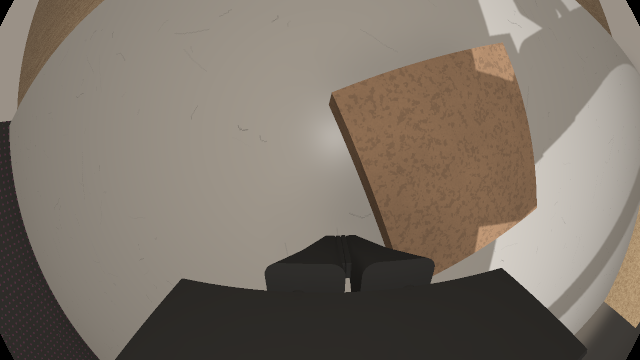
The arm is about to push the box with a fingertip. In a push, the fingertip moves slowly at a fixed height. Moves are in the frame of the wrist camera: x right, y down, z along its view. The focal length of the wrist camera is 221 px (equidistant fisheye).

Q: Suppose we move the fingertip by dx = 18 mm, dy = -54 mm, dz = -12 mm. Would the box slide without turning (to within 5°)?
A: No
